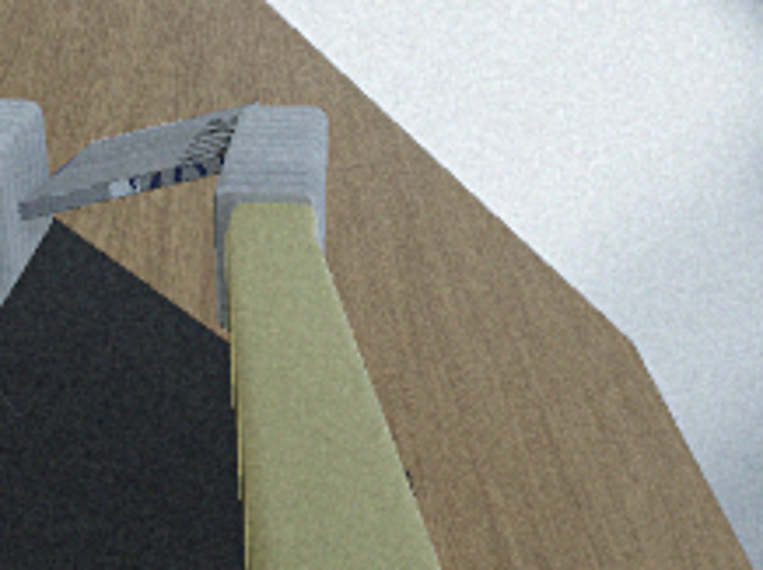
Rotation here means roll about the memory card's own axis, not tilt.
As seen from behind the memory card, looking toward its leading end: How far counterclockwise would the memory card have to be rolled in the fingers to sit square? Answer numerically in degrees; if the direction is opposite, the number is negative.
-15
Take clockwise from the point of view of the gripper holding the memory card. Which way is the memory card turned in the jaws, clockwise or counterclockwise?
Counterclockwise
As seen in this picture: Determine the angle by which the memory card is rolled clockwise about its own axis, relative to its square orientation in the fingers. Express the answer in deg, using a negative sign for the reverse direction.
-15
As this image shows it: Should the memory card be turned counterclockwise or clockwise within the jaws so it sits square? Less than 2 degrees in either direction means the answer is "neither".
Clockwise
